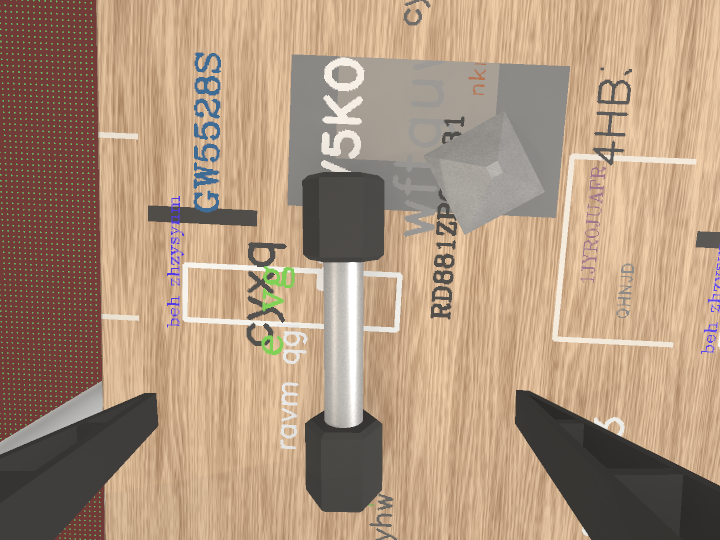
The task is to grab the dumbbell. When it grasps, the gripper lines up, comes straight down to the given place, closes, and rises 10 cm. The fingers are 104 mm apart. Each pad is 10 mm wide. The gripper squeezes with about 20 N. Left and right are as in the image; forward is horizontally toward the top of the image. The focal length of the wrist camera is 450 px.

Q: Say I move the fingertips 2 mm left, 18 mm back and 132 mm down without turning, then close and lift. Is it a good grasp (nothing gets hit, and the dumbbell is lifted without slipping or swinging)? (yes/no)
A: no

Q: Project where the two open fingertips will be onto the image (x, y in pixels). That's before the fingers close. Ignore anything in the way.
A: (259, 344) and (437, 343)

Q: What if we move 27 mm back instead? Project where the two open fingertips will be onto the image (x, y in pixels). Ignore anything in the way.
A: (161, 494) and (511, 493)

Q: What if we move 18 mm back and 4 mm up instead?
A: (153, 476) and (518, 474)
